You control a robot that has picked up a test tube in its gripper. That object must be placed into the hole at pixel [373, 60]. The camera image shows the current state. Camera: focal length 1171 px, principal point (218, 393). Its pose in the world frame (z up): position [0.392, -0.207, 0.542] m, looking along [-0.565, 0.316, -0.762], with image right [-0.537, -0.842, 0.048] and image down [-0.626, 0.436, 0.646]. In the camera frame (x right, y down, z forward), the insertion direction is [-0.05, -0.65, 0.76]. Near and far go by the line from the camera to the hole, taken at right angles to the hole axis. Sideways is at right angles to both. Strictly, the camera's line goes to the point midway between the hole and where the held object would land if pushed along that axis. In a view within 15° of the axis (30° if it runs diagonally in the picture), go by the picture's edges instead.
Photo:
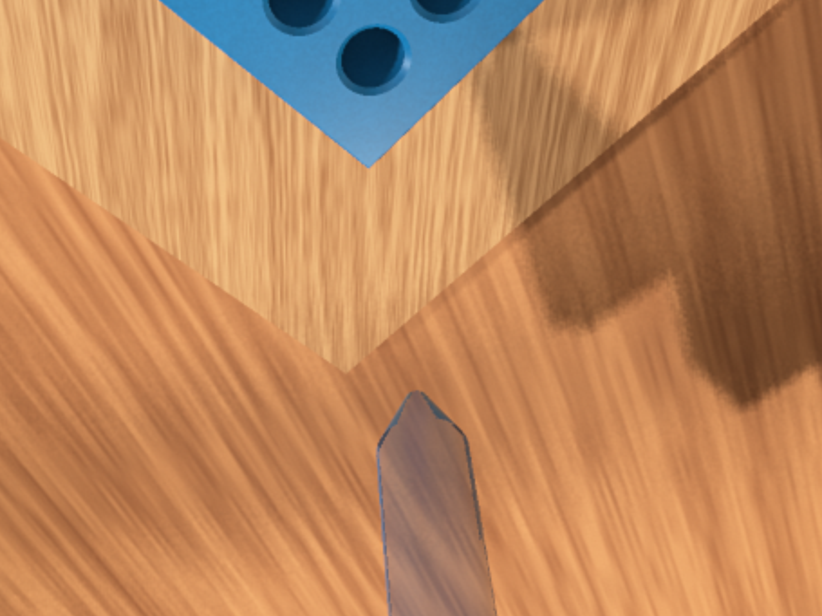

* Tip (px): (416, 398)
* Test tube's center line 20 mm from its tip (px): (431, 525)
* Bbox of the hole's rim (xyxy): [342, 29, 405, 90]
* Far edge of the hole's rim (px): (381, 88)
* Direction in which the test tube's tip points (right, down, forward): [0.05, -0.64, 0.77]
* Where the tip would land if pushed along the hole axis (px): (330, 84)
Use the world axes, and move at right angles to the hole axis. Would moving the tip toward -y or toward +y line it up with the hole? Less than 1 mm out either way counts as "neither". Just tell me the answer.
-y
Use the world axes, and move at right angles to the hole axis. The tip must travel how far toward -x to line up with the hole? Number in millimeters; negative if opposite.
0
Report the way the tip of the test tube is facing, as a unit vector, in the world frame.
[-0.07, -0.08, -0.99]
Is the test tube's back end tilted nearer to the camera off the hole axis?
Yes
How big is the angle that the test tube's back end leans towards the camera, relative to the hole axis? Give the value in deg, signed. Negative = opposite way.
3
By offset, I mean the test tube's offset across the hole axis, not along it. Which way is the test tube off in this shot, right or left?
It's off to the left.
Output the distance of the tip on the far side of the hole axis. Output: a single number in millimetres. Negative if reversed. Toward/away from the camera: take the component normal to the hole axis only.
1
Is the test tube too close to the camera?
No.
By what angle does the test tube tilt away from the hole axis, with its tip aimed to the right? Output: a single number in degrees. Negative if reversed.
5
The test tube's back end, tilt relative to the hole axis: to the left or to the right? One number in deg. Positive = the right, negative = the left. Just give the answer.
-5
